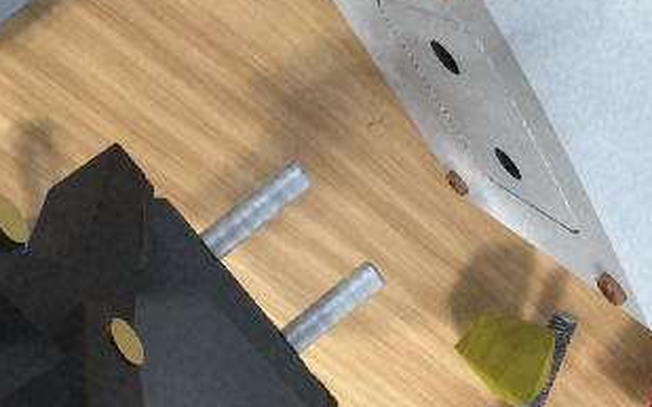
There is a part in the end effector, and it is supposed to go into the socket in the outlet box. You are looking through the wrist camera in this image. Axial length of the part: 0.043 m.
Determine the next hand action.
It's lined up and straight, so push it straight in.
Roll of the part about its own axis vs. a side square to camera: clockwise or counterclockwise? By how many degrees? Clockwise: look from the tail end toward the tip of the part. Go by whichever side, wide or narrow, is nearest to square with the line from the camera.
Clockwise, 30 degrees
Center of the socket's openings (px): [478, 112]
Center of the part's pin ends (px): [342, 222]
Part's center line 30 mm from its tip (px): [167, 363]
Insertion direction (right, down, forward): [0.77, -0.63, -0.09]
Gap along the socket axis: 24.0 mm
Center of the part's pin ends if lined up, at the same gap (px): [342, 223]
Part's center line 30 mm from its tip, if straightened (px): [167, 363]
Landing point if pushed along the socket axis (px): [477, 112]
